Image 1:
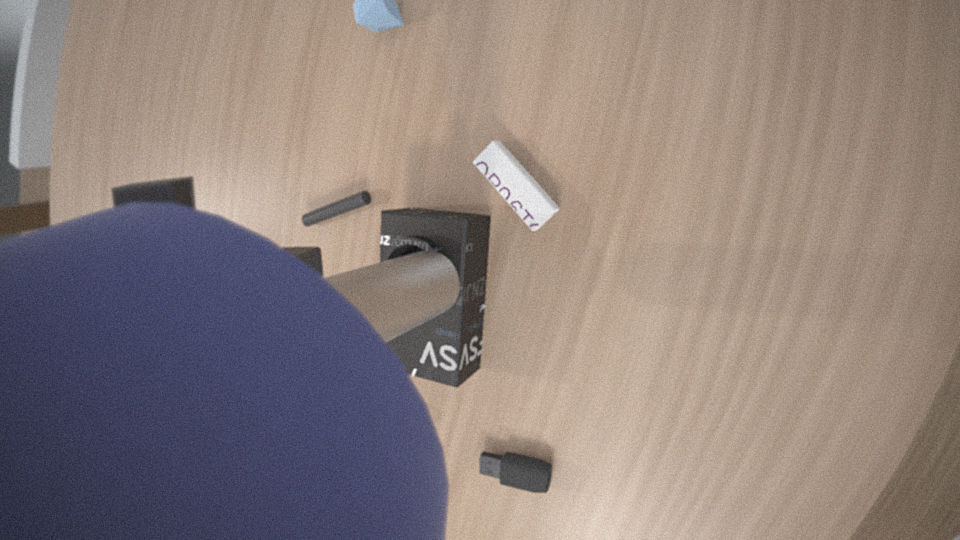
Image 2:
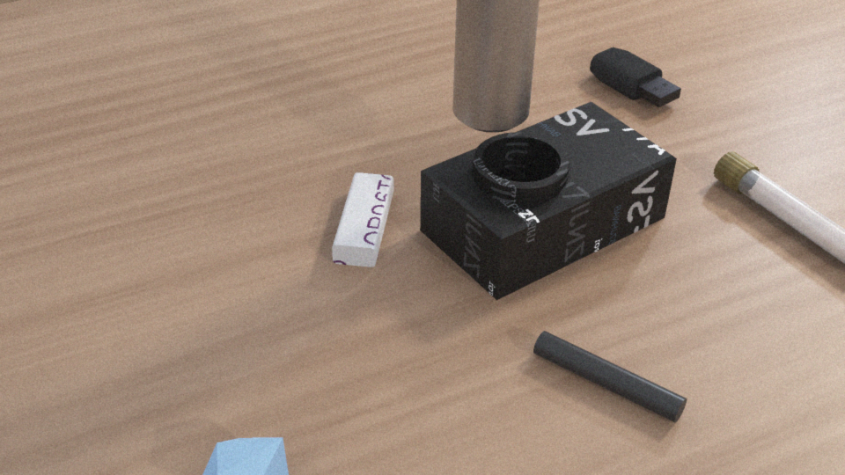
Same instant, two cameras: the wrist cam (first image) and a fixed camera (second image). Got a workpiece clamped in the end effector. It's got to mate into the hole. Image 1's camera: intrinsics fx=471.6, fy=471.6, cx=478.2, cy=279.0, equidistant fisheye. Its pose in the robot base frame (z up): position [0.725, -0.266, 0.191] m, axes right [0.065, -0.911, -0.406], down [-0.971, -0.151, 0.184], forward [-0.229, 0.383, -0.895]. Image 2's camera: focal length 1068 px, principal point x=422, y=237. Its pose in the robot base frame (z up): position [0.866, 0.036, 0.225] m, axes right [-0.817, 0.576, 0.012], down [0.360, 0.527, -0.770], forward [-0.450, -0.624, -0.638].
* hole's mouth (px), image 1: x=410, y=273
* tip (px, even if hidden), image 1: x=433, y=281
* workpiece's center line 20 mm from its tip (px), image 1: x=404, y=292
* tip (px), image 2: x=490, y=114
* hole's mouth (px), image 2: x=521, y=158
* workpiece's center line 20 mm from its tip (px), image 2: x=494, y=59
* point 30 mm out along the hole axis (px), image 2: x=528, y=75
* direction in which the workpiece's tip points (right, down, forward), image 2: [-0.01, 0.77, 0.64]
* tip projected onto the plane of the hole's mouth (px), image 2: x=489, y=136
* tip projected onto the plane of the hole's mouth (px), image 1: x=443, y=277
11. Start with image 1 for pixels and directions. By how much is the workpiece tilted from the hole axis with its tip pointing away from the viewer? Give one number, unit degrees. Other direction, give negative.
0
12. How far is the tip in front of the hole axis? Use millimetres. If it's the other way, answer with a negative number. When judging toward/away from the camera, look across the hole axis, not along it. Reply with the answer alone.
14
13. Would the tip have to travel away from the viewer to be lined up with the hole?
yes
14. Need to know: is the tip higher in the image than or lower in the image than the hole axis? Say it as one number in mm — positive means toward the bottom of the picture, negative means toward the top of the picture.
6
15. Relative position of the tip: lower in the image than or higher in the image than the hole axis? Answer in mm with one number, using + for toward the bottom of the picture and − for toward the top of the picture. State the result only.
6
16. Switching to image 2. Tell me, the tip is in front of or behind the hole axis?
behind
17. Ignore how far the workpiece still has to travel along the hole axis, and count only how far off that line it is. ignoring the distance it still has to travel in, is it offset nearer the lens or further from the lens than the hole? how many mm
further from the lens, 11 mm
